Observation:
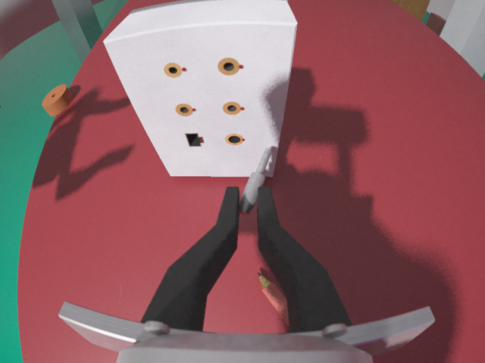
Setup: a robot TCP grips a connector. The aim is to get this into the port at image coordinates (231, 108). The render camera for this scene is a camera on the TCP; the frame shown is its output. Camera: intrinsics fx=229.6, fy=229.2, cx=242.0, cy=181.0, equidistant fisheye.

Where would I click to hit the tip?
[269, 149]

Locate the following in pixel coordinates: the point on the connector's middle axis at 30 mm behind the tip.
[249, 196]

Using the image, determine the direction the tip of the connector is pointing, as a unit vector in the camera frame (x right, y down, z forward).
[0.36, -0.83, 0.43]

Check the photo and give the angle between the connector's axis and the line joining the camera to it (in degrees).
54.9 degrees

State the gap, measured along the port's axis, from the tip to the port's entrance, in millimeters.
8 mm

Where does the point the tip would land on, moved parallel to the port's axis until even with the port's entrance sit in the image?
[268, 137]

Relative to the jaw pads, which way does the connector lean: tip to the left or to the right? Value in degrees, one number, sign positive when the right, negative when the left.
20.1

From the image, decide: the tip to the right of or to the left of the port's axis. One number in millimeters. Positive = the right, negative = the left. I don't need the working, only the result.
19

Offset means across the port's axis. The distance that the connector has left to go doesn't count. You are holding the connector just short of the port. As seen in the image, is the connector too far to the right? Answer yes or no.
Yes

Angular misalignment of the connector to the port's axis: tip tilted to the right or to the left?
Right

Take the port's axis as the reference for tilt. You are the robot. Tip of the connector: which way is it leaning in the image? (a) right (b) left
a

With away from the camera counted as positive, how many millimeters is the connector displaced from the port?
23 mm

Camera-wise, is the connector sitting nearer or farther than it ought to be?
farther
